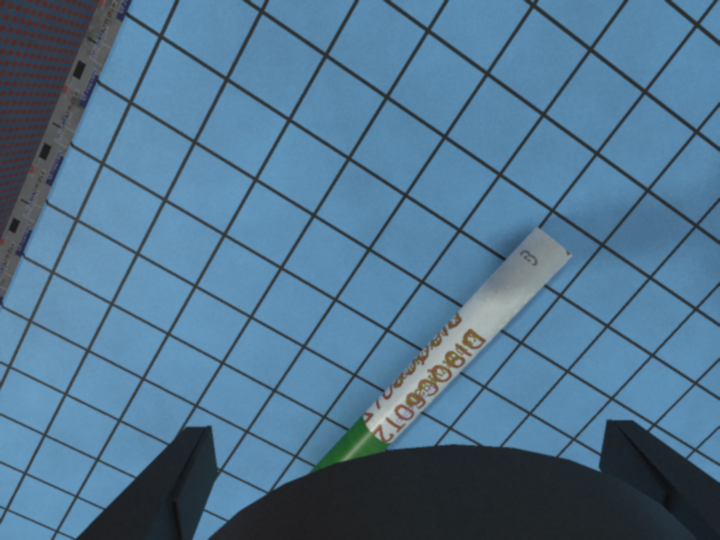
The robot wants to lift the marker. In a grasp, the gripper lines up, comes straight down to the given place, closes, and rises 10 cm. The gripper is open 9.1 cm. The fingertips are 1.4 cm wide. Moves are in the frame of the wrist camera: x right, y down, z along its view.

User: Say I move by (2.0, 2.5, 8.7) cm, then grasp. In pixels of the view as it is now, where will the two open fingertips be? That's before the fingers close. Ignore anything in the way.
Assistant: (325, 432) and (544, 428)

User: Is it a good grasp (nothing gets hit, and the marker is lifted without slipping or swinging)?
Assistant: Yes
